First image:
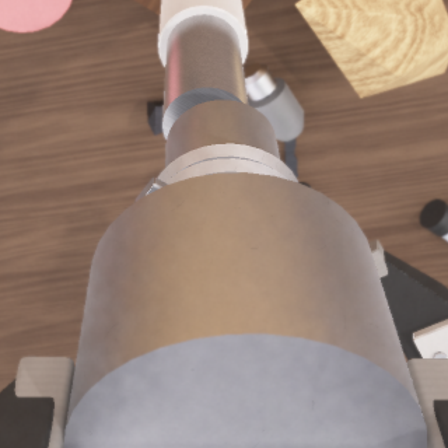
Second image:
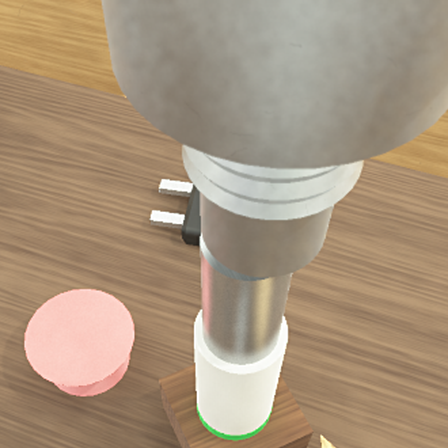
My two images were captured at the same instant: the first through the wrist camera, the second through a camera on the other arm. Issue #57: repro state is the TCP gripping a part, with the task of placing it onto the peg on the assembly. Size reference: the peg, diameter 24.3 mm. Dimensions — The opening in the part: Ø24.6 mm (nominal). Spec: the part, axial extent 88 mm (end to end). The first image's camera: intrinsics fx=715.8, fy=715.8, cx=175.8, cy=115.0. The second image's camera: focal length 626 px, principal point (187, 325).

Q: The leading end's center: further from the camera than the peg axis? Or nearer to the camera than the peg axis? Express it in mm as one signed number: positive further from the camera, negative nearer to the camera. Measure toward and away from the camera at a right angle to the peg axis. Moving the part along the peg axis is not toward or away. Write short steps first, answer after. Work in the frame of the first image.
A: The first image: leading end at (221, 146), peg at (206, 125)
The second image: leading end at (262, 226), peg at (248, 240)
Let g be the gap along the axis, d the offset away from the first image's camera, and s the offset to the right in the first image
s ≈ 3.6 mm
In the first image it looks 5.6 mm out along the axis: 0.55 g + 0.84 d - 0.01 s = 5.6
In the second image it looks 3.5 mm out along the axis: 0.6 g - 0.75 d - 0.29 s = 3.5
Solving: g = 8.8 mm, d = 1.0 mm
Answer: 1.0

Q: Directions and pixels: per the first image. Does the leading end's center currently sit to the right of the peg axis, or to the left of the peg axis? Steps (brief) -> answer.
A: Leading end at (221, 146), peg at (206, 125)
Gap along the axis ≈ 8.8 mm
Pushed straight on, it lands at (219, 128)
Its miss has a component of 13.1 px to the right
Scale that way ≈ 3.65 px/mm
Offset = 13.1 / 3.65 = 3.6 mm
Answer: right

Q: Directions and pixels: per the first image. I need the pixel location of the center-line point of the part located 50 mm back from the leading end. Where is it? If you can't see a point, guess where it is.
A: (231, 285)

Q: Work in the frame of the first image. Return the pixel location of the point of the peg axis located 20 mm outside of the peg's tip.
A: (208, 169)

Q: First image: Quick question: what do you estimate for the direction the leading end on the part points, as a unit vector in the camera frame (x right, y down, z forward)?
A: [0.01, -0.53, 0.85]

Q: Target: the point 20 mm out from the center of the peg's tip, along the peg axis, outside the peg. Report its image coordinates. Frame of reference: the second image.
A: (253, 185)

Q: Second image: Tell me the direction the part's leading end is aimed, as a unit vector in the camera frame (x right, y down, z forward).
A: [0.03, 0.48, 0.87]

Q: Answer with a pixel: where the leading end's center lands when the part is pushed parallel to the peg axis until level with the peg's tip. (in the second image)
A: (260, 248)

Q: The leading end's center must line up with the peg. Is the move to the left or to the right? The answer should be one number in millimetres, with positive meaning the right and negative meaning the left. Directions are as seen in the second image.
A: -3.0

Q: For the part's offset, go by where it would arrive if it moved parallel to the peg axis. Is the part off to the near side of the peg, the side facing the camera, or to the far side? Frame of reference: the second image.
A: near

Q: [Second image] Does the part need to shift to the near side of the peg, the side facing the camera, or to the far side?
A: far
